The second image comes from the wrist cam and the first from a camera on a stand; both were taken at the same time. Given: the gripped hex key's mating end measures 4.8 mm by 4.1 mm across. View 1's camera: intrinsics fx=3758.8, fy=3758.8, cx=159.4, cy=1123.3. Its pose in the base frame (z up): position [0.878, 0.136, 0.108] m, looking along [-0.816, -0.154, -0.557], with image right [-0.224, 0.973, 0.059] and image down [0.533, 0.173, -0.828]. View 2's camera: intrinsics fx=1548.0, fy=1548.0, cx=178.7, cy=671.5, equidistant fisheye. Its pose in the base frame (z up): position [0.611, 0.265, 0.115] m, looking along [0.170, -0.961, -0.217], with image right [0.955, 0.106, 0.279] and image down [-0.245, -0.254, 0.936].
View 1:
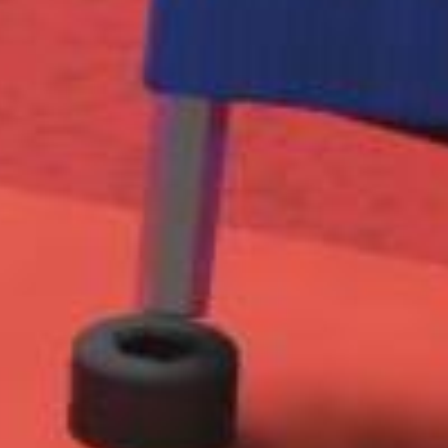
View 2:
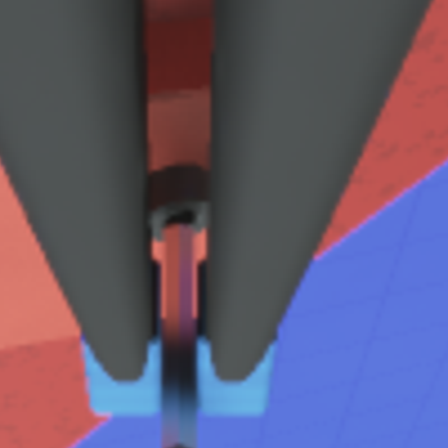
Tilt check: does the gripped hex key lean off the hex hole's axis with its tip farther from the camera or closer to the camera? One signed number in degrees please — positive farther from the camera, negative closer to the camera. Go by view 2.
+4
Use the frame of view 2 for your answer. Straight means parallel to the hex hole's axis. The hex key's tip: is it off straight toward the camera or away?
Away, by 4°.
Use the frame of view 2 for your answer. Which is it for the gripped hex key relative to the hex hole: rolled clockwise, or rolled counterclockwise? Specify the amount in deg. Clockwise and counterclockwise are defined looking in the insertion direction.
Can't tell exactly from this view: somewhere between 8° clockwise and 21° counterclockwise. I'd look again from closer, or from another side.
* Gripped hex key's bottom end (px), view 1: x=169, y=314
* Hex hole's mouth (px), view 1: x=156, y=343
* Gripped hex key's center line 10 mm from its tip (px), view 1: x=186, y=151
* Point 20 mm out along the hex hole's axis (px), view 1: x=176, y=28
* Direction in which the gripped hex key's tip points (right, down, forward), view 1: [-0.10, 0.95, 0.31]
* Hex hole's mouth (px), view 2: x=182, y=222
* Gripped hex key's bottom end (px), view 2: x=179, y=231
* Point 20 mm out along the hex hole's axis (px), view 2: x=226, y=354
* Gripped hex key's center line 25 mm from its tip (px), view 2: x=179, y=406
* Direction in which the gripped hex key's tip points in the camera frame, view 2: [0.00, -0.97, 0.24]
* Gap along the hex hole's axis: 2 mm
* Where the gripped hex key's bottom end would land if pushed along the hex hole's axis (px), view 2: x=175, y=221
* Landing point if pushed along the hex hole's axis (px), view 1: x=168, y=339
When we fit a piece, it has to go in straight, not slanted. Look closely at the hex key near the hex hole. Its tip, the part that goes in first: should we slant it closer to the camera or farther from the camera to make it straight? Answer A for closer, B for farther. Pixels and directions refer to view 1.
B
